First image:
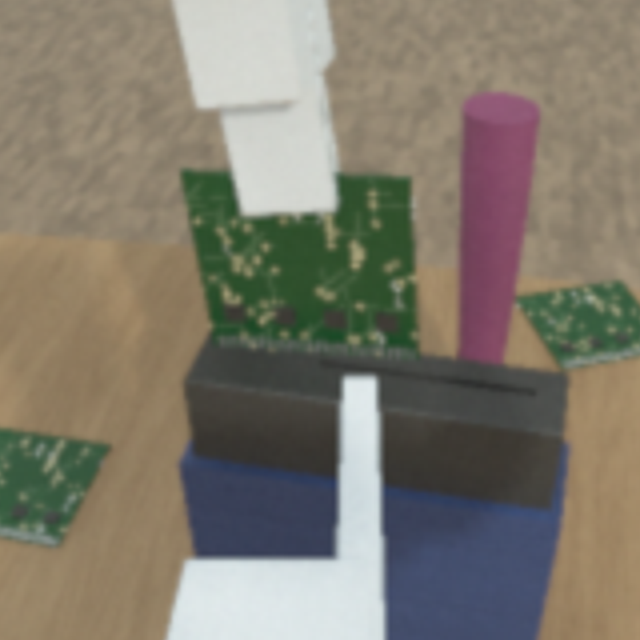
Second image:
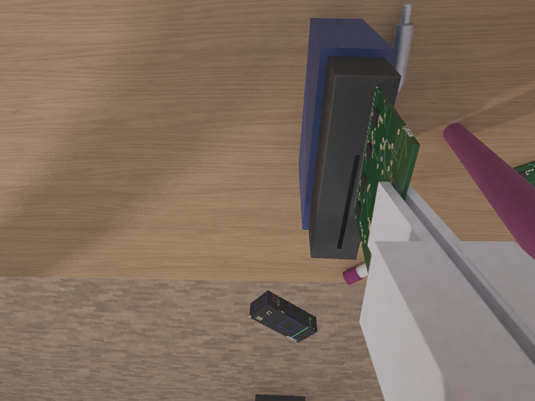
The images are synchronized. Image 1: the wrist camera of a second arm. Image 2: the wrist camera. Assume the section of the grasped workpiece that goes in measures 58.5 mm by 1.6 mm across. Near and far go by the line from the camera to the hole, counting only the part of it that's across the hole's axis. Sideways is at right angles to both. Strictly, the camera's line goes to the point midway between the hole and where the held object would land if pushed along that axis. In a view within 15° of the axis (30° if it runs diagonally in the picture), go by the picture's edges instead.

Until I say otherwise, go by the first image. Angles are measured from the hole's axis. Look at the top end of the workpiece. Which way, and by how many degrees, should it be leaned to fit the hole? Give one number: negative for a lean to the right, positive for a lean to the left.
-4°
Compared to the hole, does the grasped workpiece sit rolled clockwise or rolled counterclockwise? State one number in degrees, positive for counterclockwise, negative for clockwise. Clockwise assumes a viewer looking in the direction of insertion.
1
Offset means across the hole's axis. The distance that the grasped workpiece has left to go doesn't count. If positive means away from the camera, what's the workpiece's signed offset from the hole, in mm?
+8.7 mm
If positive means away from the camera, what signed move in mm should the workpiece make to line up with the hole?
-8.7 mm
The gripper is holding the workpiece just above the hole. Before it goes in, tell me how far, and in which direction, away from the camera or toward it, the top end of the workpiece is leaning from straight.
2 degrees, toward the camera
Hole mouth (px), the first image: [426, 377]
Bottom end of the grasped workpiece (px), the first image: [315, 350]
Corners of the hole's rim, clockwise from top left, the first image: [321, 360], [535, 389], [534, 395], [319, 365]
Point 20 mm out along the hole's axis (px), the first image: [429, 317]
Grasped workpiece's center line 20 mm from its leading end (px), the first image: [307, 293]
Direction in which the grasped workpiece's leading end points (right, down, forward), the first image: [0.07, 0.71, 0.71]
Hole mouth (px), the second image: [347, 206]
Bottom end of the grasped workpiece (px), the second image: [364, 153]
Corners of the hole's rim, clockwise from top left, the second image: [355, 155], [360, 155], [341, 248], [336, 248]
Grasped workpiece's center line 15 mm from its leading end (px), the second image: [370, 169]
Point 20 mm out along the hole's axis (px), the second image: [353, 233]
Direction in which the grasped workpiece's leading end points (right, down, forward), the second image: [0.10, -0.55, 0.83]
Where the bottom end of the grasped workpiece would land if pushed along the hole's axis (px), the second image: [364, 151]
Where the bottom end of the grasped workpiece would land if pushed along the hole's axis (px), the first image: [315, 356]
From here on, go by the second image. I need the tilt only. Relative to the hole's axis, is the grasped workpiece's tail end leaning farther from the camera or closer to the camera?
Closer
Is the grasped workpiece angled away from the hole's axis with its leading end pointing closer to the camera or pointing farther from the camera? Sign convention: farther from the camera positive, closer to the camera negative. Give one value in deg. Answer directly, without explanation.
4
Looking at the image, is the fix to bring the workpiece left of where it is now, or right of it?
The fix is to bring it left.
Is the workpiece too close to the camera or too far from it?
Too close
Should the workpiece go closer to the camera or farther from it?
Farther
